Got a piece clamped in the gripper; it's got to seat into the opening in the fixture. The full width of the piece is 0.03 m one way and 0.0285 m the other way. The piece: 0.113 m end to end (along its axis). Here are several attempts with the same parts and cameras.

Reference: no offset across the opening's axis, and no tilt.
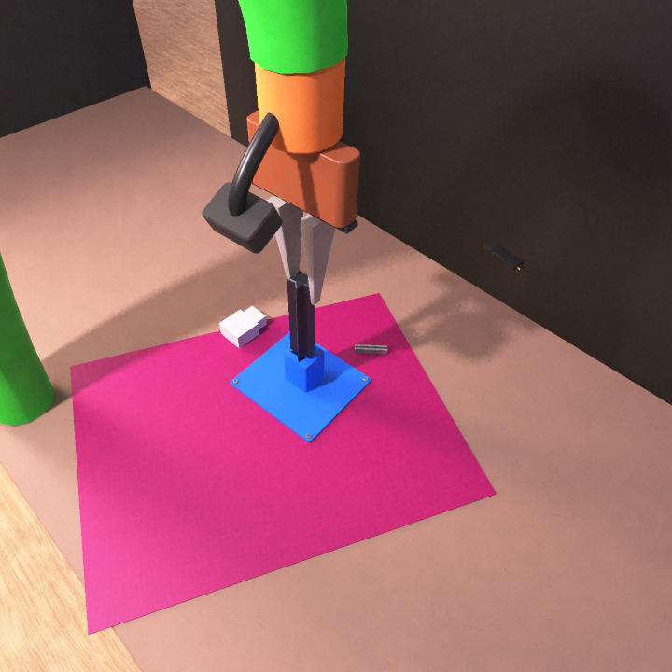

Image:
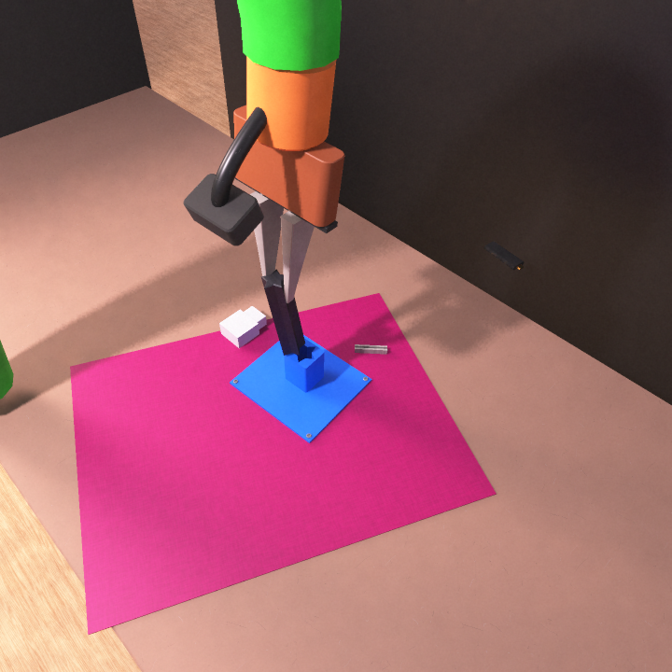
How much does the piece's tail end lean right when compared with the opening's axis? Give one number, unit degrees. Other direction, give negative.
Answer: -8
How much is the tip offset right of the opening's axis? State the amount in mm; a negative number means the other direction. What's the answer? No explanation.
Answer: -13
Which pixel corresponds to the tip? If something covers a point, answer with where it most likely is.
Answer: [292, 347]
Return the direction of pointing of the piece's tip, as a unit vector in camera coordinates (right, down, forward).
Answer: [0.12, 0.64, 0.76]

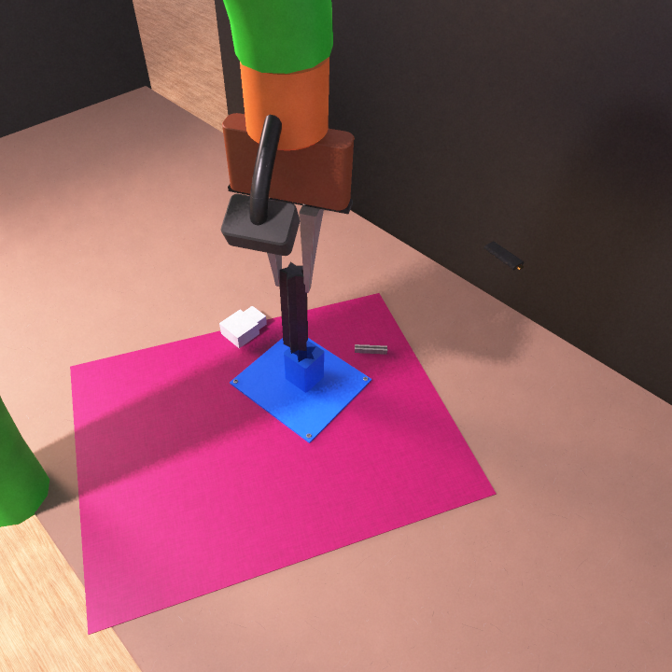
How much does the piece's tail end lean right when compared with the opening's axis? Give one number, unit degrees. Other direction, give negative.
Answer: 0
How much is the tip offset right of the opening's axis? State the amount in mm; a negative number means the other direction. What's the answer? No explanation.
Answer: -8
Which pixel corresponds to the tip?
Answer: [296, 345]
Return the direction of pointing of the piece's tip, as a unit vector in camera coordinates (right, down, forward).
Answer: [-0.01, 0.70, 0.71]

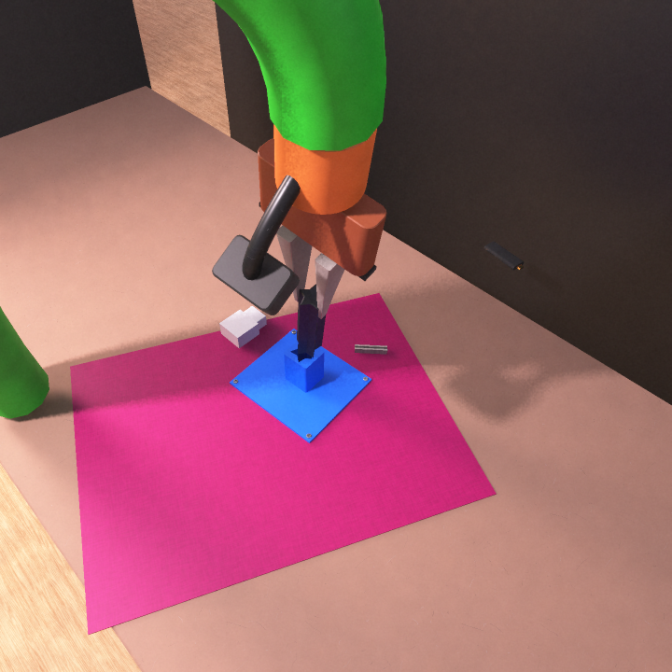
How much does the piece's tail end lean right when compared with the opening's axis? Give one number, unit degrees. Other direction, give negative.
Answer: 2
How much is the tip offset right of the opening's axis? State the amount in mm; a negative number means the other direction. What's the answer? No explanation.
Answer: 5
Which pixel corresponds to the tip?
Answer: [308, 346]
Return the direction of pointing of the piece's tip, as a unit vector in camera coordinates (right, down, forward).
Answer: [-0.07, 0.45, 0.89]

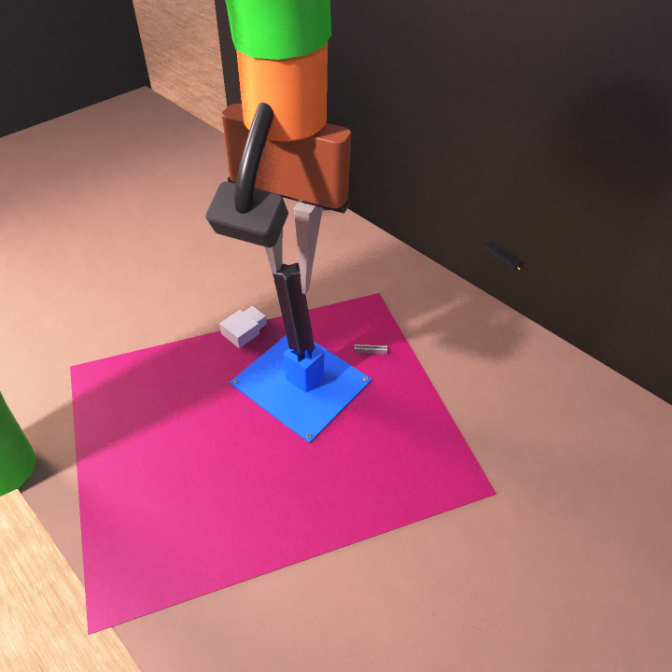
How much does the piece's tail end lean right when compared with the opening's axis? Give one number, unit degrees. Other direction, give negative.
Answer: -7
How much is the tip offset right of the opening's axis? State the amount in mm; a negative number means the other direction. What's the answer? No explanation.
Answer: -1
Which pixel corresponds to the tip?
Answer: [302, 346]
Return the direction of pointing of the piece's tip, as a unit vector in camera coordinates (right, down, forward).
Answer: [0.10, 0.71, 0.70]

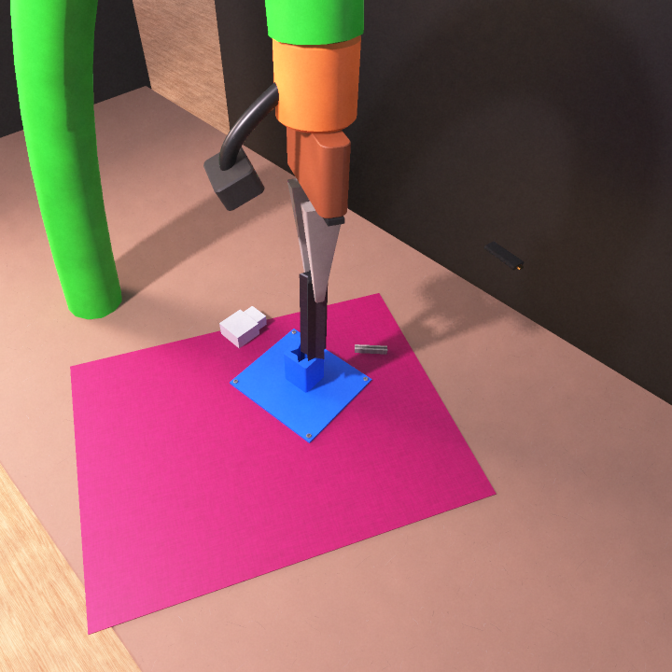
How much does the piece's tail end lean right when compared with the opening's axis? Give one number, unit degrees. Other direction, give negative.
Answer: 0
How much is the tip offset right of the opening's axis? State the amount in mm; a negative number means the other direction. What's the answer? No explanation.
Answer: 12
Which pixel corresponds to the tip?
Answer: [314, 353]
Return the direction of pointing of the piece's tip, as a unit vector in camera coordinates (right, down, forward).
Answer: [-0.02, 0.73, 0.69]

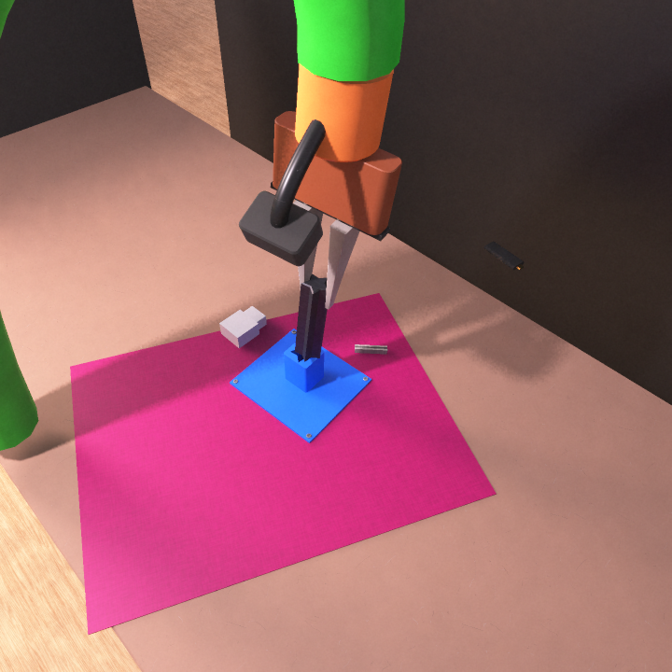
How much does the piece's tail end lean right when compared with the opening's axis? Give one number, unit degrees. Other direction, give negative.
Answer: 5
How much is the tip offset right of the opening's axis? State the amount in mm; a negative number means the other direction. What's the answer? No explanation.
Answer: 5
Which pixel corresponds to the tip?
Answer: [308, 352]
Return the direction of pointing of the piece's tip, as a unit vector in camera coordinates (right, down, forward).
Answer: [-0.10, 0.63, 0.77]

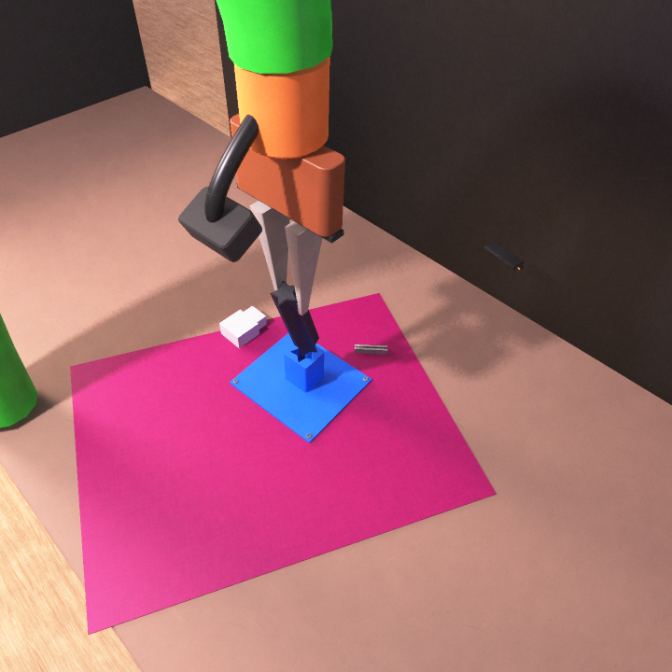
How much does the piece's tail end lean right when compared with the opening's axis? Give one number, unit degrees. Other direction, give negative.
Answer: -11
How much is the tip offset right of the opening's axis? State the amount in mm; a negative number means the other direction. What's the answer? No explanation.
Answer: 5
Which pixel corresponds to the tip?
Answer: [307, 345]
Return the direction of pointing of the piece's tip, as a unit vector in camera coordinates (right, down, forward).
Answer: [0.16, 0.48, 0.86]
